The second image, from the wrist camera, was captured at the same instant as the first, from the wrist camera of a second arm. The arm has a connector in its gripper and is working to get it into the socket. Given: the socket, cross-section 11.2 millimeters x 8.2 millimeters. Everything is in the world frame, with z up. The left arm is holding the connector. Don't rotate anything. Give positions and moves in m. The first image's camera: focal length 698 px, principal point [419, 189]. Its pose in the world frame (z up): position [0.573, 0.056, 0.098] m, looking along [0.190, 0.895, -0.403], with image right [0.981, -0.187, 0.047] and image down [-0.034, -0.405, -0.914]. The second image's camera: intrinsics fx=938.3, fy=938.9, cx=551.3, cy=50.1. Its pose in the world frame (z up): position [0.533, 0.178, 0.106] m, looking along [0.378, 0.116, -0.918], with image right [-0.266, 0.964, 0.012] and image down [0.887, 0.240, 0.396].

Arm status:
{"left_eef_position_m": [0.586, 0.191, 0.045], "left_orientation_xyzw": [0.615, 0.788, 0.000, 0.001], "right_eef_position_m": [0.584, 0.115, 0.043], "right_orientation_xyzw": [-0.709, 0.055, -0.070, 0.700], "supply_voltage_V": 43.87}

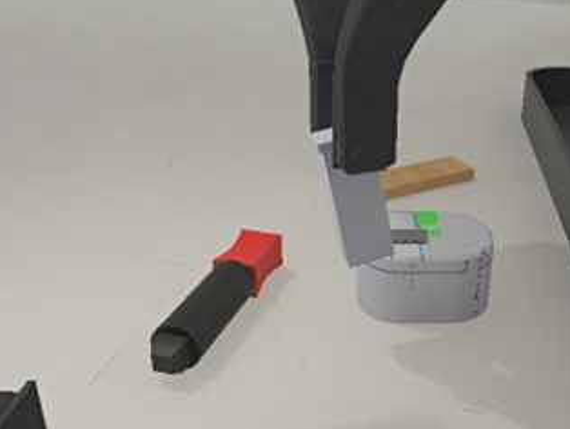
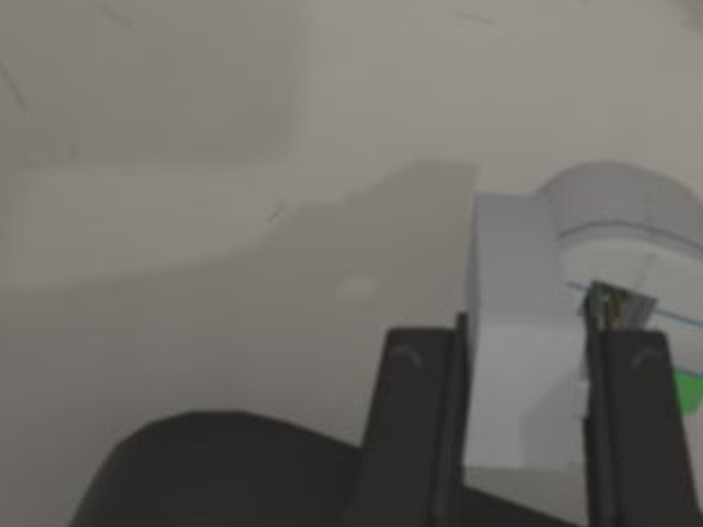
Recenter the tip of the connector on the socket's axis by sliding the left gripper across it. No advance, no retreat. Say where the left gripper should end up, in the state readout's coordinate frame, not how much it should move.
[0.597, 0.206, 0.045]
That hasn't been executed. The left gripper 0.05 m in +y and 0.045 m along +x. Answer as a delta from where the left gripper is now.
[0.045, 0.050, 0.000]
